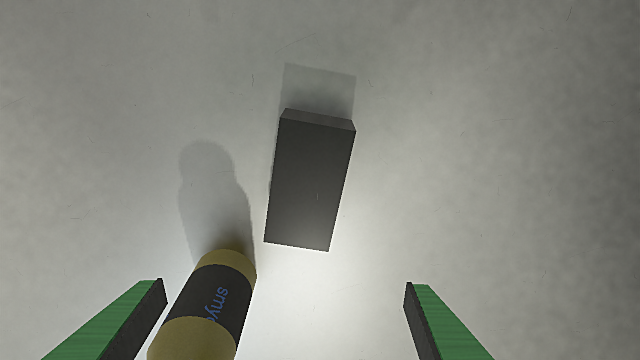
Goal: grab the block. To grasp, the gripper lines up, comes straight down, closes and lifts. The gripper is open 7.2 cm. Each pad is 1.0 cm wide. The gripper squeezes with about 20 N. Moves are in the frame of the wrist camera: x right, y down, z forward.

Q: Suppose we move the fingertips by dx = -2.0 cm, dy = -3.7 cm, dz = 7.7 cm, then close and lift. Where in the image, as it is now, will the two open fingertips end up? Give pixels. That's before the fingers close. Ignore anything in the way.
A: (198, 173) and (329, 175)

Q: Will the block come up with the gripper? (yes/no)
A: no

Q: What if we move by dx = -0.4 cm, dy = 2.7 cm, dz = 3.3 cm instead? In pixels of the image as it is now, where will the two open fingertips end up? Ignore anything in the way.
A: (197, 327) and (373, 330)

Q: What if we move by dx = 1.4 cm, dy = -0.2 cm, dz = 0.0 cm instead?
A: (213, 282) and (451, 286)
